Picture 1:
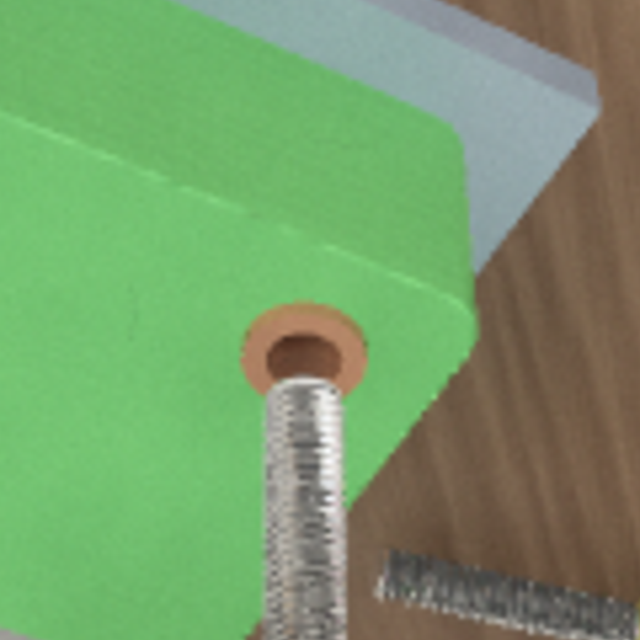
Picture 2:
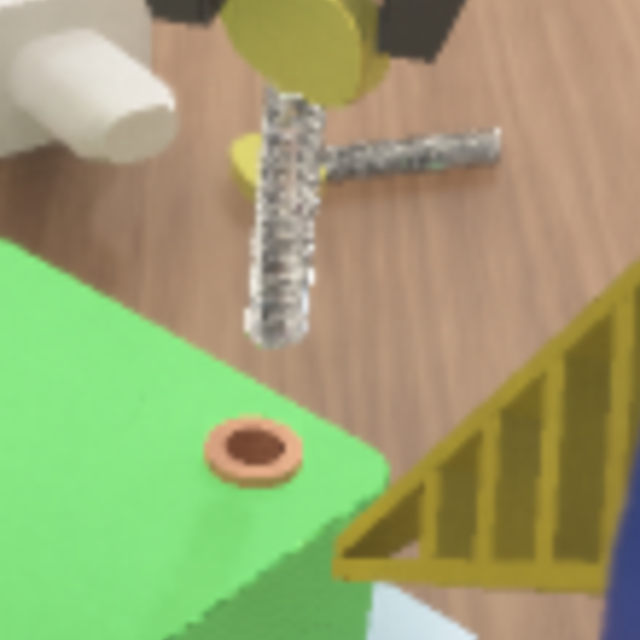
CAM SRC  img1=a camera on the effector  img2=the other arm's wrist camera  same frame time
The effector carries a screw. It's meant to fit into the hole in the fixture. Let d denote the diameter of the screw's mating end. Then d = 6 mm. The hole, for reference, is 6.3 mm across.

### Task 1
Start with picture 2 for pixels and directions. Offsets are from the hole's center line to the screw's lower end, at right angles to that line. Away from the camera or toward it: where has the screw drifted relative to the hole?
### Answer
Away from it
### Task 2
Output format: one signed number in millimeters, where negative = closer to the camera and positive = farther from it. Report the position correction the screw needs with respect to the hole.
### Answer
-5.8
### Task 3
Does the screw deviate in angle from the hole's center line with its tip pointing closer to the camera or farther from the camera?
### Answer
farther
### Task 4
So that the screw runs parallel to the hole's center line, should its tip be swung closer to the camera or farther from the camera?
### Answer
closer
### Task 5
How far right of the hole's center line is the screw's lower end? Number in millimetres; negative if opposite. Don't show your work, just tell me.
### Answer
1.2
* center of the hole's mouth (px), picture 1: (304, 362)
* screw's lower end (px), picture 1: (304, 398)
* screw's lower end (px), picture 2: (276, 331)
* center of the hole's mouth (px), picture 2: (254, 446)
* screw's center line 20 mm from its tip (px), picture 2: (288, 176)
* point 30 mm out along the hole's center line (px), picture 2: (274, 197)
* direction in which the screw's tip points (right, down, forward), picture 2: [-0.07, 0.66, 0.75]
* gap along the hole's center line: 10.6 mm
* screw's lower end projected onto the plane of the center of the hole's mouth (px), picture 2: (268, 413)
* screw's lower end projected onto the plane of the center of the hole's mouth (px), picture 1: (306, 307)
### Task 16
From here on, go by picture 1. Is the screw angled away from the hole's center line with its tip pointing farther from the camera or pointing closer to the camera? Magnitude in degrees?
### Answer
7° closer
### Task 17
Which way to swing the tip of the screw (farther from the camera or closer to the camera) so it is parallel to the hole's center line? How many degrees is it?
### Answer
7° farther
